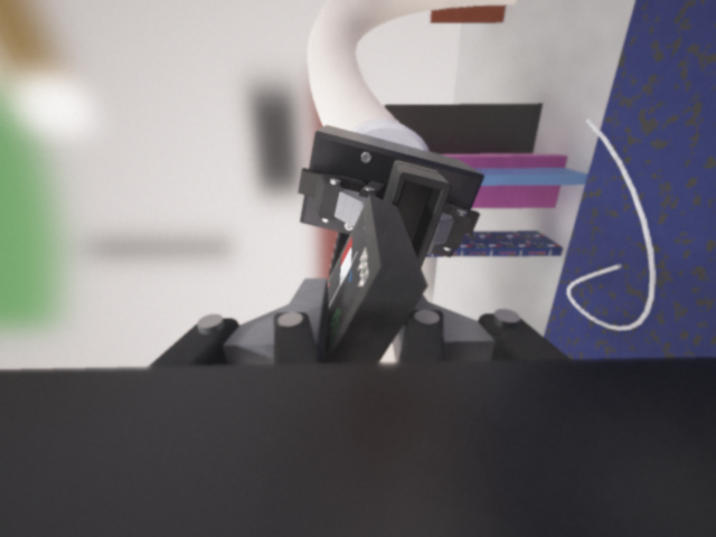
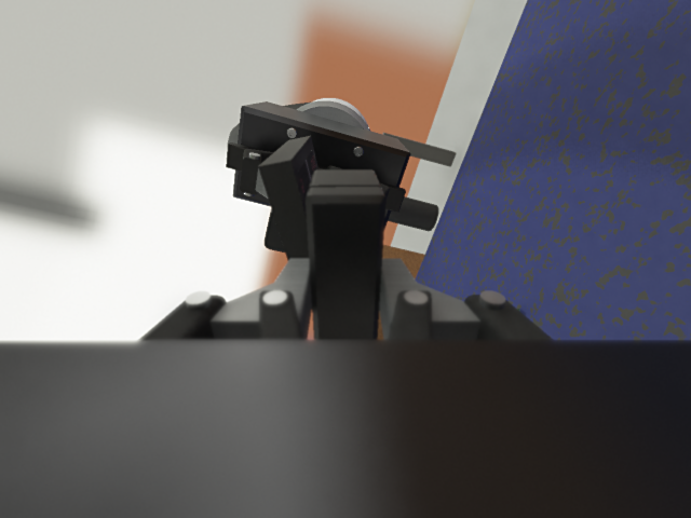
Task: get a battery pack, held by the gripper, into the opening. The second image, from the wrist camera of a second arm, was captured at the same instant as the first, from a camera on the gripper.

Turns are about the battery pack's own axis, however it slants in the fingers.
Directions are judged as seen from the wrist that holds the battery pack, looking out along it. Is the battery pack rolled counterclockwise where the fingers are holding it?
No
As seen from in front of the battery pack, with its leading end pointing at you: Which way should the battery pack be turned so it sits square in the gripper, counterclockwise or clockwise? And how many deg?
26° clockwise
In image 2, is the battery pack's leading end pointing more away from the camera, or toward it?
Toward
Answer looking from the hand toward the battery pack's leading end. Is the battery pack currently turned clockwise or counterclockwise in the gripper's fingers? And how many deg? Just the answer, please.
26° clockwise
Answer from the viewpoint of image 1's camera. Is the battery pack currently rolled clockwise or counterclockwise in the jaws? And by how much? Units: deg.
26° clockwise
